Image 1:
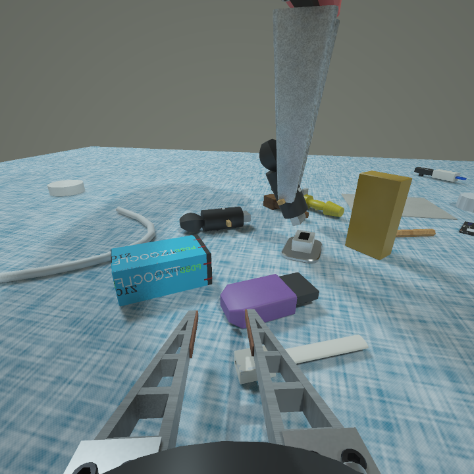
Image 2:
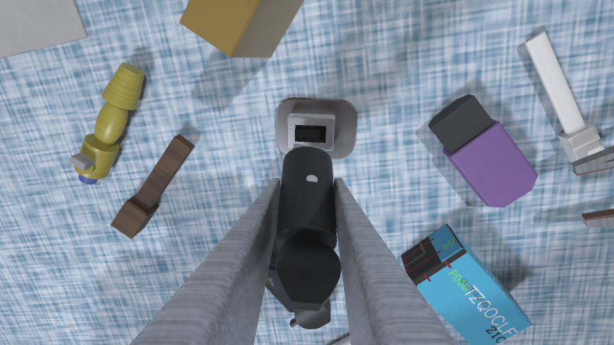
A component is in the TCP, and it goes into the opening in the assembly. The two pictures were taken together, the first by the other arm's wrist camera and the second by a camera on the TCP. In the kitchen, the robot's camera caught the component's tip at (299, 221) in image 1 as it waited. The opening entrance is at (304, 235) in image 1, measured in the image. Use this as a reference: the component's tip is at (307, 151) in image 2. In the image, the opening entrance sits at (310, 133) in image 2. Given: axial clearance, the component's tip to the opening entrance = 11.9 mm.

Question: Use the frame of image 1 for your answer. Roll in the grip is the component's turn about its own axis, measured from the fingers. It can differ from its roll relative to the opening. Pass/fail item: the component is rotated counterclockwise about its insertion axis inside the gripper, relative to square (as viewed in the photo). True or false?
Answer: False

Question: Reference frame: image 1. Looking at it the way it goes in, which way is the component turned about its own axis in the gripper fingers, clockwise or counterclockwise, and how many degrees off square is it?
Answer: 12° clockwise

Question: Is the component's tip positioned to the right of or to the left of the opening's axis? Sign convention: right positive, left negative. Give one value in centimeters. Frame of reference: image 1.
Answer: -0.51

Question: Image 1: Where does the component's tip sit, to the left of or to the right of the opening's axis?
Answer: left

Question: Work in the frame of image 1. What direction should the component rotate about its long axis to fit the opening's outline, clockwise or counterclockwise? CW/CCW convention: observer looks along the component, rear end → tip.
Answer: counterclockwise

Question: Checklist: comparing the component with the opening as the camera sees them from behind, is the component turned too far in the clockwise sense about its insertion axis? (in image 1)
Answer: Yes

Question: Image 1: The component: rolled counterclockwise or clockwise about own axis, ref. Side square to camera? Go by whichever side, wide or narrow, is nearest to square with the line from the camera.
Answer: clockwise
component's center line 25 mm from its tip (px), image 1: (288, 193)
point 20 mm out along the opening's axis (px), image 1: (307, 213)
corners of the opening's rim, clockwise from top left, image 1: (300, 231), (310, 233), (307, 240), (297, 238)
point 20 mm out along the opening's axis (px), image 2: (306, 144)
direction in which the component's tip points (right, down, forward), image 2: [0.01, -0.71, 0.70]
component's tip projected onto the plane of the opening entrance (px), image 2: (309, 144)
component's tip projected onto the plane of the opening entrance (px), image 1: (298, 234)

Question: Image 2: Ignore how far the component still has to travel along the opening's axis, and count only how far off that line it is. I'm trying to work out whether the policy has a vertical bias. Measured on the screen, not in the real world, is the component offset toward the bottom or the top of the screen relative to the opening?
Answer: Bottom

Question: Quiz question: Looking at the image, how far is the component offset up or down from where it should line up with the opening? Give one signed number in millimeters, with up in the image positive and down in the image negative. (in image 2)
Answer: -5.1 mm

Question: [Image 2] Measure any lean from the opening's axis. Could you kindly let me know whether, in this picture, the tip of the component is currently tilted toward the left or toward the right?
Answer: The tip is tilted toward the left.

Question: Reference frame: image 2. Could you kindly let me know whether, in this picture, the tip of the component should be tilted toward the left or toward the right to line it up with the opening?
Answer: The tip should be tilted toward the right.
